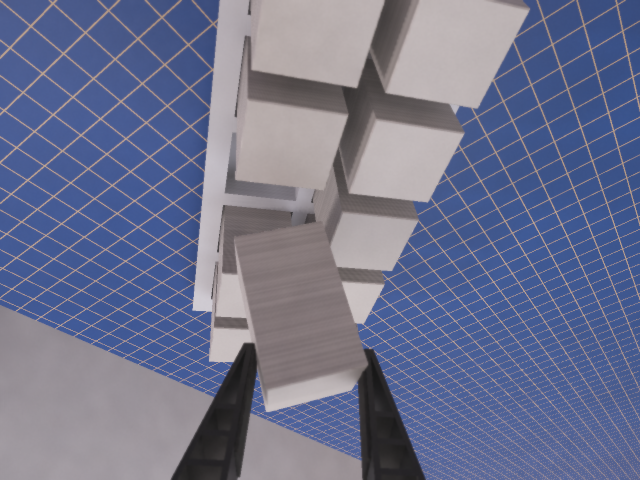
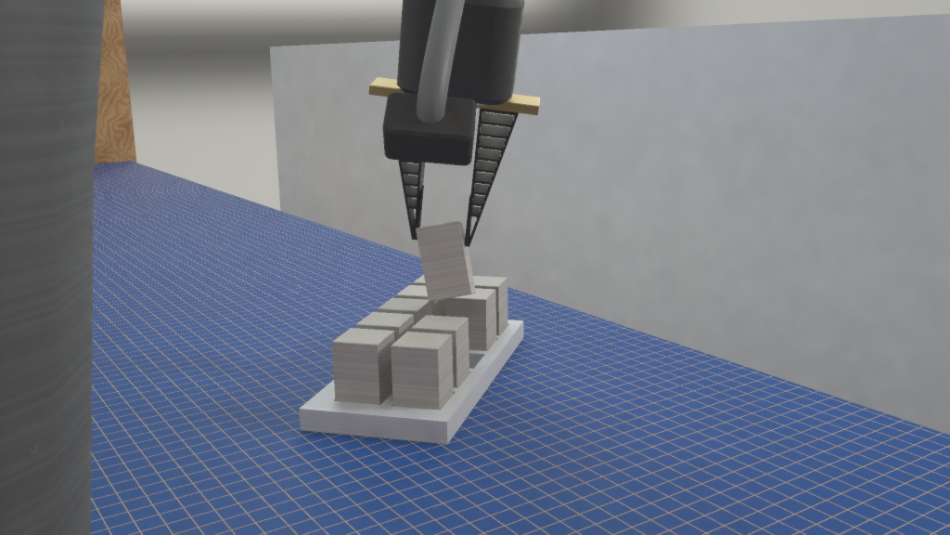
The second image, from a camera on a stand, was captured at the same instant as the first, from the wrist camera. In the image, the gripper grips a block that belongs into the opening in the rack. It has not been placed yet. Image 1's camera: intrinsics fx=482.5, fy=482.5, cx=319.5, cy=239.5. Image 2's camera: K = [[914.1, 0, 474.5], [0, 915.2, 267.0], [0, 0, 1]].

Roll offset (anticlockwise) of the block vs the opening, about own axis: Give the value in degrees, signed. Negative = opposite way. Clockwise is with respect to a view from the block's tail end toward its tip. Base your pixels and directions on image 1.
10
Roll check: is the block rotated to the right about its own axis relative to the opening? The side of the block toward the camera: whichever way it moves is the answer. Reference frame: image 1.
No
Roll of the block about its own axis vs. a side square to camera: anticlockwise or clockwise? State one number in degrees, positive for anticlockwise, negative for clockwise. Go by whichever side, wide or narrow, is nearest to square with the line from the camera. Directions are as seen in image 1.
-8
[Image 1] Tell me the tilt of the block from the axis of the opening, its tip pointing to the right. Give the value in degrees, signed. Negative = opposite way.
-10
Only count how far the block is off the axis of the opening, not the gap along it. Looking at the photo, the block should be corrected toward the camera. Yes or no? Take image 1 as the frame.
Yes
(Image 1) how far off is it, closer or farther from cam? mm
farther, 0.9 mm
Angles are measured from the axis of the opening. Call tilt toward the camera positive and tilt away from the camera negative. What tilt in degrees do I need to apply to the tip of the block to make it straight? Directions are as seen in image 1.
-13°
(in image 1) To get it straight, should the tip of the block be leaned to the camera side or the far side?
Lean it 13° to the far side.
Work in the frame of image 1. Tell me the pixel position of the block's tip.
(277, 250)
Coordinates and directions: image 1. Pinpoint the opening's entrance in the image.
(266, 169)
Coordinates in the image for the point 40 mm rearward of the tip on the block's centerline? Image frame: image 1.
(307, 365)
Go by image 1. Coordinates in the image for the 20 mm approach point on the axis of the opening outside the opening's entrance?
(268, 203)
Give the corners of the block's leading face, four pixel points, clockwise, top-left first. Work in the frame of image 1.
(233, 236), (321, 220), (313, 261), (237, 276)
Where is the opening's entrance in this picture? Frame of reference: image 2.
(457, 359)
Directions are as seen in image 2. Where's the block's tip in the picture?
(452, 297)
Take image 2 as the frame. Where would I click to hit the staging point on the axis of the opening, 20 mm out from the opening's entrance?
(457, 330)
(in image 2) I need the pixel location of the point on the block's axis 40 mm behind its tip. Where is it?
(442, 236)
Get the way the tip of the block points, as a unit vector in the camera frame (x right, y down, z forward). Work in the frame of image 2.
[0.18, 0.98, -0.02]
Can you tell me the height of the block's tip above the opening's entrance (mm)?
42.2 mm
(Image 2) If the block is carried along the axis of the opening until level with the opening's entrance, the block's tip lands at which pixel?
(454, 359)
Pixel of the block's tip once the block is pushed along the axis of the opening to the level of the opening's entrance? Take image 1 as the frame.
(272, 170)
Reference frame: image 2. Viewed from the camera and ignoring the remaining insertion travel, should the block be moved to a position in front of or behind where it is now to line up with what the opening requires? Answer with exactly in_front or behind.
in_front
